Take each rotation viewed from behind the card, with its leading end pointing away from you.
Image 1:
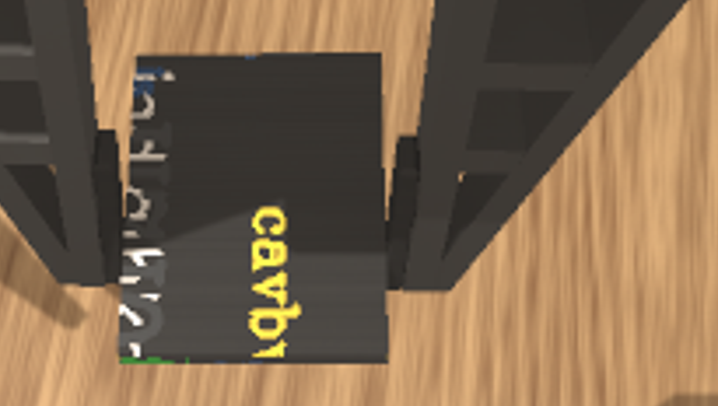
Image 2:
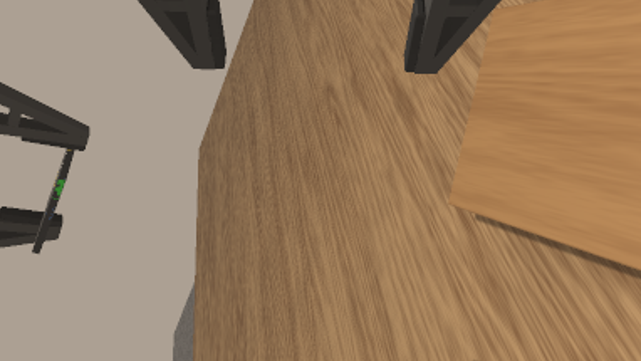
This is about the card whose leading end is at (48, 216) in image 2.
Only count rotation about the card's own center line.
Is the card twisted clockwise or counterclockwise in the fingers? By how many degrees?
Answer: counterclockwise, 3°
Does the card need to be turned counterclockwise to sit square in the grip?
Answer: no
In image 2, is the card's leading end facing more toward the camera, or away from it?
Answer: toward
